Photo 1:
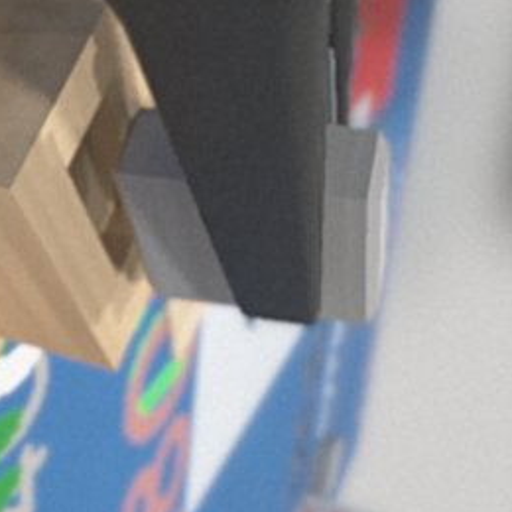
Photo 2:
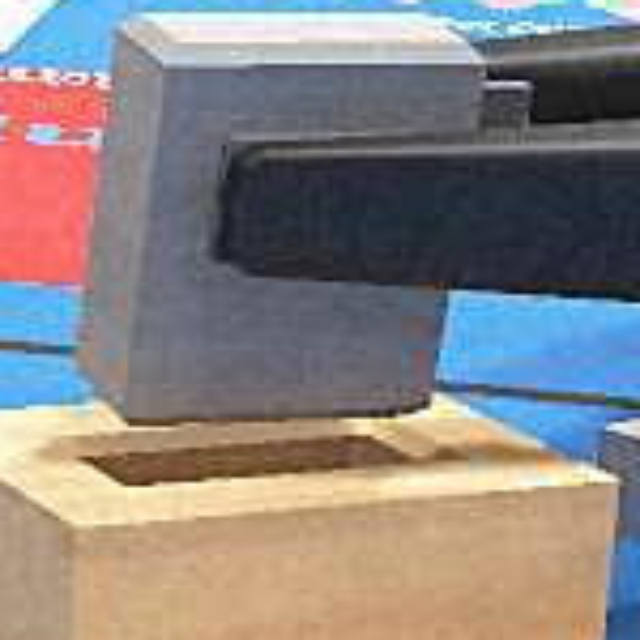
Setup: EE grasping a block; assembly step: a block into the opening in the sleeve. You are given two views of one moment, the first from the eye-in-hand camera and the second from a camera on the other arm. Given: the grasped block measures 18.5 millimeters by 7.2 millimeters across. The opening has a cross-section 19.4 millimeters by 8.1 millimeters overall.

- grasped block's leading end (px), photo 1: [138, 206]
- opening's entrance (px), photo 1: [120, 191]
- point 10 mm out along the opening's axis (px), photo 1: [224, 215]
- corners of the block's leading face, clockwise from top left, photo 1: [129, 121], [161, 236], [147, 282], [111, 170]
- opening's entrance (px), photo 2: [255, 448]
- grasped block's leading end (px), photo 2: [249, 403]
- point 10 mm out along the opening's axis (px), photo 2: [269, 272]
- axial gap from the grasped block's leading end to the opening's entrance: 0.0023 m
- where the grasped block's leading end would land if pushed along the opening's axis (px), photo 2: [246, 443]
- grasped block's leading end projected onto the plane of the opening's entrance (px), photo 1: [115, 201]
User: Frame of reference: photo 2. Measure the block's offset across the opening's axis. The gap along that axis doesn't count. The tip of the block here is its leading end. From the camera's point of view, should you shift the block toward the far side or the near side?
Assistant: The near side
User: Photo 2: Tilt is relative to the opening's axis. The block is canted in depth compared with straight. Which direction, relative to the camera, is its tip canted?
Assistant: Away from the camera
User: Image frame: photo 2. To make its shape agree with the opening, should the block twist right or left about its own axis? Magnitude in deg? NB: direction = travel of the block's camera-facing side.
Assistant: 5° right
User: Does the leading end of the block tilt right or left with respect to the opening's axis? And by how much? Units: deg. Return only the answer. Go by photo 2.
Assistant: 4° left
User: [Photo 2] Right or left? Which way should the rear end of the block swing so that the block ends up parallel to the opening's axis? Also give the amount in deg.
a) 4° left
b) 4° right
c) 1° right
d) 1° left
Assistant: a
